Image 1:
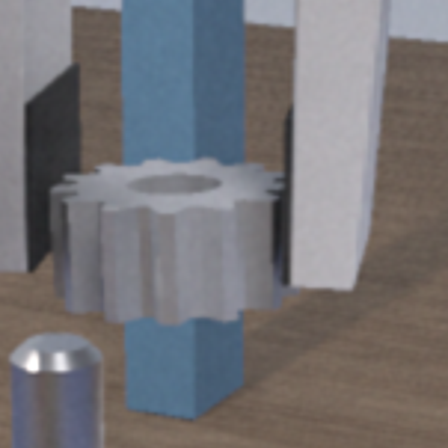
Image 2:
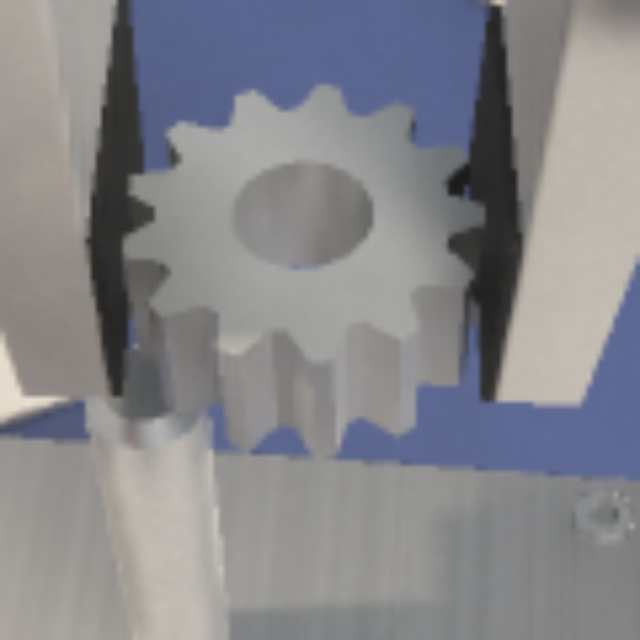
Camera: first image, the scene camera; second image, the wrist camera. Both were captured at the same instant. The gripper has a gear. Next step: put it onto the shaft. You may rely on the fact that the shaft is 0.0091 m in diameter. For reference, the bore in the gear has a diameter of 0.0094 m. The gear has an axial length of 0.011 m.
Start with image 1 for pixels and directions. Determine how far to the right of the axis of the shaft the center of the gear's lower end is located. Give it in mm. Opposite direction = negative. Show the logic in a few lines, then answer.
Bottom at (178, 290), shaft at (55, 342)
Gap along the axis ≈ 5.2 mm
Pushed straight on, it lands at (178, 339)
Its miss has a component of 122.4 px to the right
Scale that way ≈ 10.02 px/mm
Offset = 122.4 / 10.02 = 12.2 mm
Answer: 12.2
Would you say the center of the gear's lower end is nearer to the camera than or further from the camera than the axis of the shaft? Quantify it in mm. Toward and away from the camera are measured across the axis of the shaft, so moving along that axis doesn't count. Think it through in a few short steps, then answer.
Image 1: bottom at (178, 290), shaft at (55, 342)
Image 2: bottom at (307, 314), shaft at (143, 385)
Let g be the gap along the axis, d the offset away from image 1's camera, and s the offset to the right in image 1
s ≈ 12.2 mm
In image 1 it looks 4.9 mm out along the axis: 0.95 g + 0.31 d - 0.01 s = 4.9
In image 2 it looks 3.4 mm out along the axis: 0.56 g + 0.83 d + 0.01 s = 3.4
Solving: g = 5.1 mm, d = 0.5 mm
Answer: Further, 0.5 mm
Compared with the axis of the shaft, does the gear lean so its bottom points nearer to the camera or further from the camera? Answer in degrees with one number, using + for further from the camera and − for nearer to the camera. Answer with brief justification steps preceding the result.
If it were straight, the gear would be seen about 73° from end-on
It's seen about 74° from end-on
Its tail end leans 74 - 73 = 1° further from the camera, so its bottom points nearer to the camera
Answer: -1
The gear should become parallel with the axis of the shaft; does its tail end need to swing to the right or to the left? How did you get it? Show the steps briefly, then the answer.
Bottom at (178, 290)
10 mm back along its center line: (174, 194)
If it were straight, that would be at (177, 194)
The difference has a component of 2.8 px to the left
At about 10.13 px/mm, that's 2.8 / 10.13 = 0.3 mm
Its tail end leans asin(0.3 / 10) = 2° that way, so its bottom points to the right
Answer: Right
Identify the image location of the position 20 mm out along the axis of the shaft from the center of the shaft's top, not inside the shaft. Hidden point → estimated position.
(51, 148)
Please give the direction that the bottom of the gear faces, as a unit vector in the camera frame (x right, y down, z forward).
[0.00, 0.96, 0.28]
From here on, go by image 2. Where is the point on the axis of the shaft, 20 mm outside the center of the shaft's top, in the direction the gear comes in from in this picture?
(119, 210)
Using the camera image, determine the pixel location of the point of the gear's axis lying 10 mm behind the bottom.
(302, 223)
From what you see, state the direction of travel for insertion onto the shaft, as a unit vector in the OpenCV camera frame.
[-0.04, 0.48, 0.88]
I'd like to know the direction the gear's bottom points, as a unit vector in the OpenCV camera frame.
[-0.01, 0.50, 0.87]
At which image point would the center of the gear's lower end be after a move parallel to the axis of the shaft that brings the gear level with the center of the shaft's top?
(306, 355)
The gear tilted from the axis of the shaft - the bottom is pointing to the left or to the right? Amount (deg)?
Right, 2°
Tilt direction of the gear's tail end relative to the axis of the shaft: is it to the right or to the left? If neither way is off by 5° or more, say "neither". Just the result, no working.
neither
